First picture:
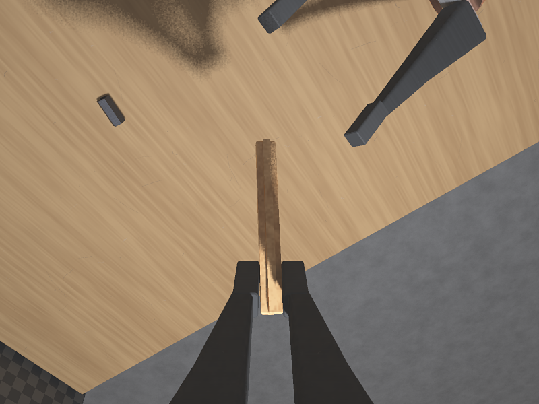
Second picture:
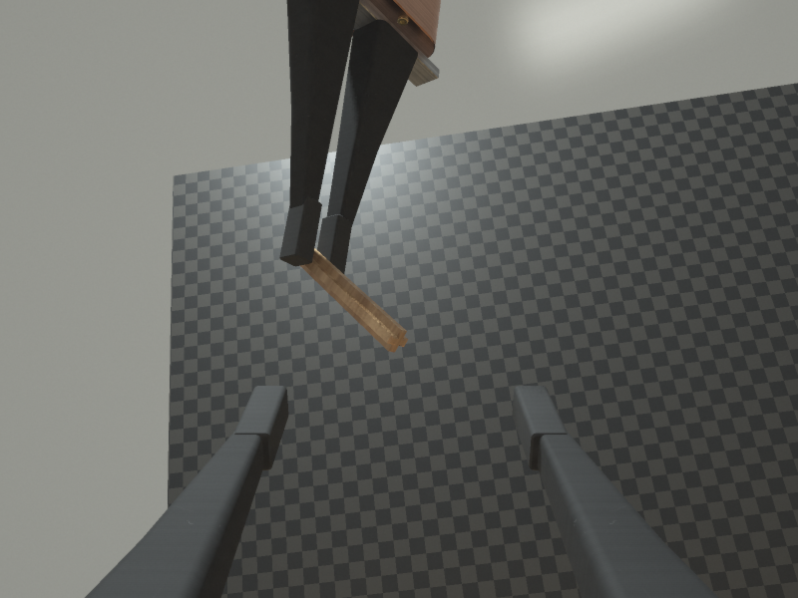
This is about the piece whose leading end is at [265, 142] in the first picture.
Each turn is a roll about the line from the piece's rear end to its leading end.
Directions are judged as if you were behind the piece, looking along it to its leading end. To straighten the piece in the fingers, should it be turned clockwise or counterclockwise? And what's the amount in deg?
Counterclockwise, 6.8°
